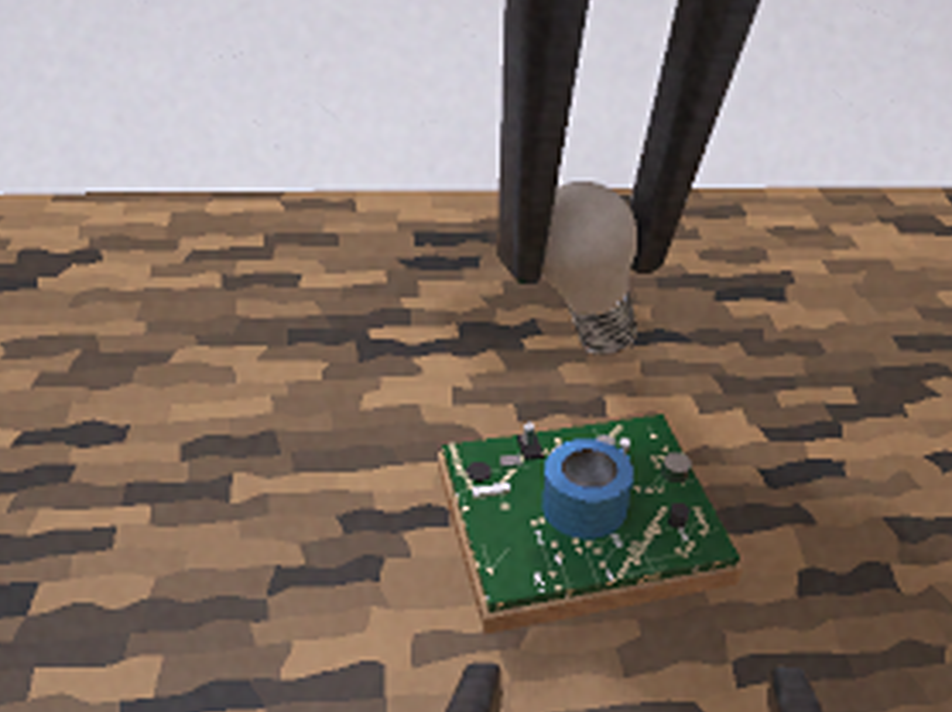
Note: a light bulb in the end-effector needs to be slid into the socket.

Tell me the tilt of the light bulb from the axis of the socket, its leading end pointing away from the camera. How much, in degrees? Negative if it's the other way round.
12

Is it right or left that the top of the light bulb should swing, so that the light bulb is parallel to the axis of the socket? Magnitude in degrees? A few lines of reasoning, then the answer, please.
Leading end at (608, 334)
30 mm back along its center line: (581, 233)
If it were straight, that would be at (623, 215)
The difference has a component of 39.3 px left
At about 4.87 px/mm, that's 39.3 / 4.87 = 8.1 mm
Its top leans asin(8.1 / 30) = 16° that way, so its leading end points right
=> 16° right

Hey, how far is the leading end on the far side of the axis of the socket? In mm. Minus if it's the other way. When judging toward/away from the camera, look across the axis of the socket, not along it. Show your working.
Leading end at (608, 334), socket at (589, 468)
Gap along the axis ≈ 43.9 mm
Pushed straight in, it lands at (591, 470)
Its miss has a component of 1.9 px towards the camera
Scale that way ≈ 2.63 px/mm
Offset = 1.9 / 2.63 = 0.7 mm
=> -0.7

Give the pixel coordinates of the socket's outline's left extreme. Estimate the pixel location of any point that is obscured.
(561, 464)

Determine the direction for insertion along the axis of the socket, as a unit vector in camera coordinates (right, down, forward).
[-0.09, 0.69, 0.72]

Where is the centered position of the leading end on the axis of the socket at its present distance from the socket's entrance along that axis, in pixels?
(606, 332)
